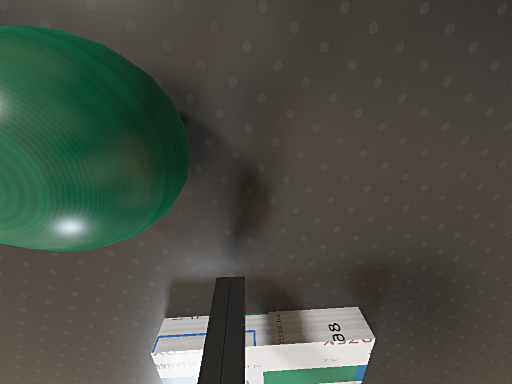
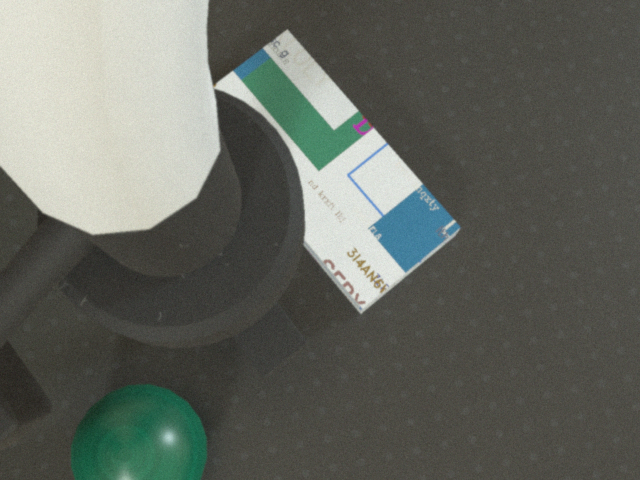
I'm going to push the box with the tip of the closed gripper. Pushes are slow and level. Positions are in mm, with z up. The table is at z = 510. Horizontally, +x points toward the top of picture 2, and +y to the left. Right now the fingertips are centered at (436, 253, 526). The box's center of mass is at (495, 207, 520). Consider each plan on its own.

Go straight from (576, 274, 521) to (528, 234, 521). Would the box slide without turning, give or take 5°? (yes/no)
yes

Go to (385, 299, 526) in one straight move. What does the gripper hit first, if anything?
The ball

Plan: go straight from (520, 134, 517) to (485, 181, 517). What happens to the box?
It slides, and turns clockwise by about 15° (seen from above).

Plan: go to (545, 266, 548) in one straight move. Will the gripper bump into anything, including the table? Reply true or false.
false

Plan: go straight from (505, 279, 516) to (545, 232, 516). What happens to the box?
It slides, and turns clockwise by about 30° (seen from above).

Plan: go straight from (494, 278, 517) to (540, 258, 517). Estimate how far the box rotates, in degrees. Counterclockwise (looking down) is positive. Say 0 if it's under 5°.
-18

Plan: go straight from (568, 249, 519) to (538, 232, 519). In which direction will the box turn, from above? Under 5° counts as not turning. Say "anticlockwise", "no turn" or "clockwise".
no turn

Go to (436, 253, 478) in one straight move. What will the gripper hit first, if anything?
The table

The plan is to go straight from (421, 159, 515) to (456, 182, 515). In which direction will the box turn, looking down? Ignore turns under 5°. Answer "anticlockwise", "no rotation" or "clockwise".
no rotation

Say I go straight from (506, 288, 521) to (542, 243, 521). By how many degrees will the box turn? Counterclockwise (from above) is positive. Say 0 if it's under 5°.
-25

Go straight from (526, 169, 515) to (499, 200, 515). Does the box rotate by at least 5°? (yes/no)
no

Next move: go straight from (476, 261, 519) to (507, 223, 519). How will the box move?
It slides, and turns clockwise by about 20° (seen from above).
